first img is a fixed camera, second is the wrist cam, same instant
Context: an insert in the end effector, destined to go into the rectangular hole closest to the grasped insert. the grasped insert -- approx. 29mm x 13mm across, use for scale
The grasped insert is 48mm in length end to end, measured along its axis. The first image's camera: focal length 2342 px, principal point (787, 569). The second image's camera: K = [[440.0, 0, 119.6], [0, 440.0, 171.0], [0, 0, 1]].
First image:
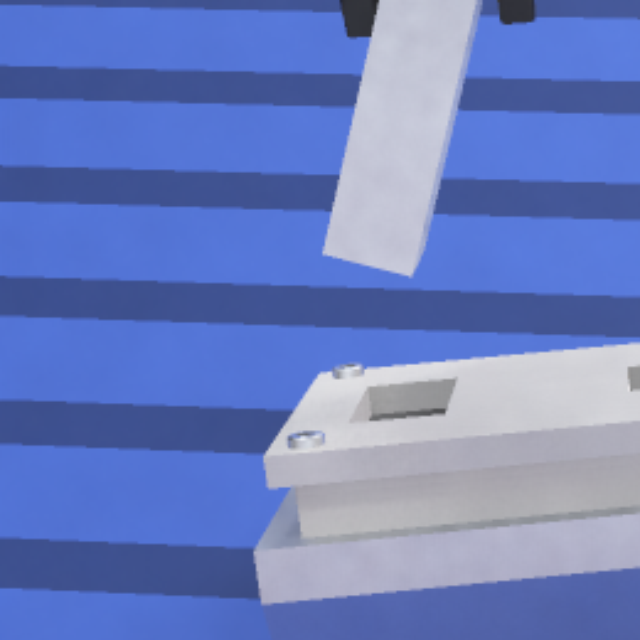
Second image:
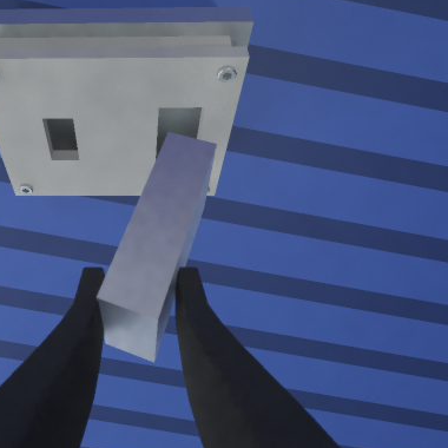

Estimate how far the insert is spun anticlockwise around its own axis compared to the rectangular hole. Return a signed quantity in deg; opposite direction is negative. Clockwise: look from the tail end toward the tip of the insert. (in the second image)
0.8

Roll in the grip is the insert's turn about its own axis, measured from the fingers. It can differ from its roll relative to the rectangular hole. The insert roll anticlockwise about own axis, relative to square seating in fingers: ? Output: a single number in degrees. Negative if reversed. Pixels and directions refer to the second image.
-0.1

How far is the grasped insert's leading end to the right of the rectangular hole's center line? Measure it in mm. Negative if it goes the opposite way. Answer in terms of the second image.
2.1

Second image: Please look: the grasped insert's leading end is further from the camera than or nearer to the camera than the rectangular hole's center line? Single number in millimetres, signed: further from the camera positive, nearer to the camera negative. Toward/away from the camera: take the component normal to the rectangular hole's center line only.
-13.8

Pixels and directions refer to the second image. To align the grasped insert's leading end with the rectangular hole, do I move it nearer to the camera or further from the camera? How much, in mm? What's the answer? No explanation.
Further, 13.8 mm

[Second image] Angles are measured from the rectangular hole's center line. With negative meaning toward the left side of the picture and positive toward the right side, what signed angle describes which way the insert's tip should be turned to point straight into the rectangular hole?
-19.8°

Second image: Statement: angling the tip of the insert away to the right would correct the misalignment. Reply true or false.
false
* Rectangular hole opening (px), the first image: (404, 399)
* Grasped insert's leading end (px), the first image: (375, 252)
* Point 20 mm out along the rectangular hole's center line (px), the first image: (388, 273)
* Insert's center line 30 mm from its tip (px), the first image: (421, 53)
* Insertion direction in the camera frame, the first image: [0.08, 0.96, 0.26]
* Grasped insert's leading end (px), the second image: (187, 172)
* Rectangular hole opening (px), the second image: (178, 140)
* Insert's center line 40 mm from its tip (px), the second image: (140, 299)
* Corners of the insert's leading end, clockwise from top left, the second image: (168, 131), (216, 143), (204, 207), (163, 195)
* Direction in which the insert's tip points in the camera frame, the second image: [0.36, -0.74, 0.57]
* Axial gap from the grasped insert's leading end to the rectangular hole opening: 25.1 mm
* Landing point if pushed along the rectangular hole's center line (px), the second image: (181, 110)
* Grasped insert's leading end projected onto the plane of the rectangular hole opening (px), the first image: (396, 416)
